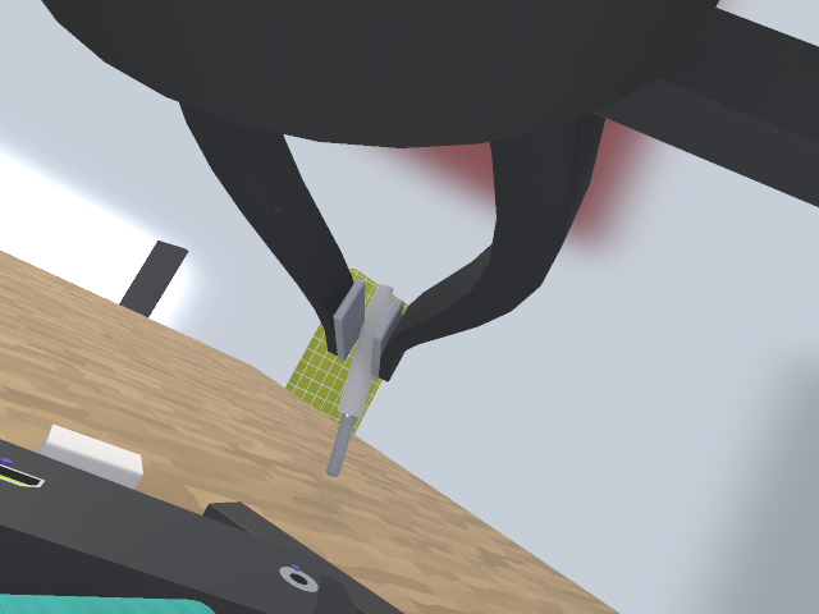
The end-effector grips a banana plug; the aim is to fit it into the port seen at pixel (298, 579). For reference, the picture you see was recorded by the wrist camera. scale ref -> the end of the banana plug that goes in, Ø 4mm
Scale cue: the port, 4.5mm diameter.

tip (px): (332, 475)
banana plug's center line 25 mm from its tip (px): (356, 391)
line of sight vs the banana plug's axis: 80°
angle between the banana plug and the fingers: 73°
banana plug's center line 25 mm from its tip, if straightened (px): (372, 397)
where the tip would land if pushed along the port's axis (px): (303, 531)
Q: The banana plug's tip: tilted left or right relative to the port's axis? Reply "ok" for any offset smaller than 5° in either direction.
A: right
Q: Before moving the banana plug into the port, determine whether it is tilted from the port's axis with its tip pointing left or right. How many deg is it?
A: 12° right
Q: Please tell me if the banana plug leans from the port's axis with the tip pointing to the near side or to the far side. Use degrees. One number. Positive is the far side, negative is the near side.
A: 1
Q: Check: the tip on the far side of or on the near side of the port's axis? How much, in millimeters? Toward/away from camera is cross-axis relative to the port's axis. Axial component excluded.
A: 34.2 mm to the far side
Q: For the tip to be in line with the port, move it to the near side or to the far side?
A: near side
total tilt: 12°
